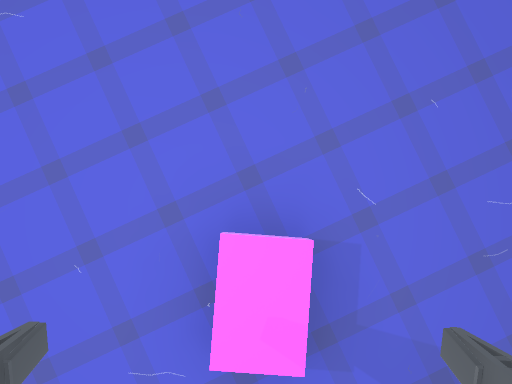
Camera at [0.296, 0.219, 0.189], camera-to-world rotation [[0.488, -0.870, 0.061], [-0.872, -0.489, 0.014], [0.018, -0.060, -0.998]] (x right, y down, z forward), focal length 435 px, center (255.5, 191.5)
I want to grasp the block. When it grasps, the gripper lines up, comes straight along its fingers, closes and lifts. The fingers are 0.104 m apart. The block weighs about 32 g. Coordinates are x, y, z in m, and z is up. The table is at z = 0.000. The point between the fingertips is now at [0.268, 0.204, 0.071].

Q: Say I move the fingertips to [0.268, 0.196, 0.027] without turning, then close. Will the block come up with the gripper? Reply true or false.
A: false

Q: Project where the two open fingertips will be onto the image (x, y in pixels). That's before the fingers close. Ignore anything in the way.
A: [122, 314] and [406, 318]

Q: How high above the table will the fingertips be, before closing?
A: 0.027 m

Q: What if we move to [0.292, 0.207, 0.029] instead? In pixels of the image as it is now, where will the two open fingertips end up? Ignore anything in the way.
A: [130, 241] and [415, 246]

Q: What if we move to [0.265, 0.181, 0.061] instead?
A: [130, 376] and [491, 380]
